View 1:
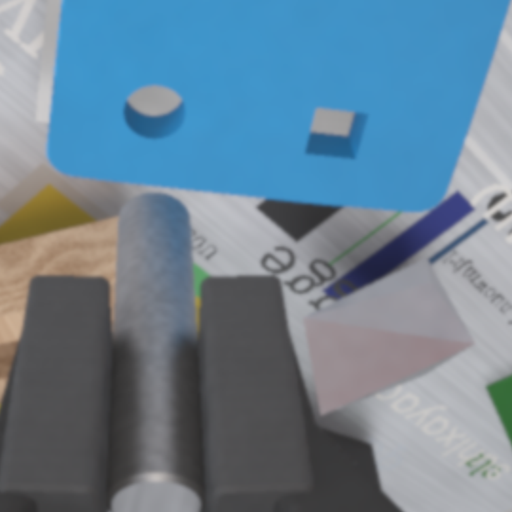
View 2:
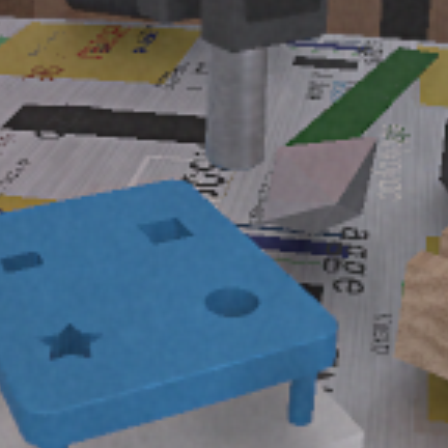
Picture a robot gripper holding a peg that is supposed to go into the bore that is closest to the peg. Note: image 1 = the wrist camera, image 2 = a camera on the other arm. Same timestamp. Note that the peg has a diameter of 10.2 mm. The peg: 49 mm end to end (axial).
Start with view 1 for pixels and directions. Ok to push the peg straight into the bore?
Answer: Yes. It's lined up and straight, so slide it straight in.
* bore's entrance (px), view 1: (154, 112)
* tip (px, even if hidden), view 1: (154, 218)
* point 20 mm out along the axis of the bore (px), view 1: (154, 181)
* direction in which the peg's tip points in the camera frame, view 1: [0.00, -0.45, 0.89]
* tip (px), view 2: (235, 159)
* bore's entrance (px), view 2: (231, 302)
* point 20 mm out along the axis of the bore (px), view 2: (234, 207)
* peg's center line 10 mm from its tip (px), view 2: (236, 105)
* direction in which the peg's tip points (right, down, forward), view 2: [0.01, 0.89, 0.46]
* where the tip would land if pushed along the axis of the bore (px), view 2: (231, 302)
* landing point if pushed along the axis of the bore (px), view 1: (154, 112)
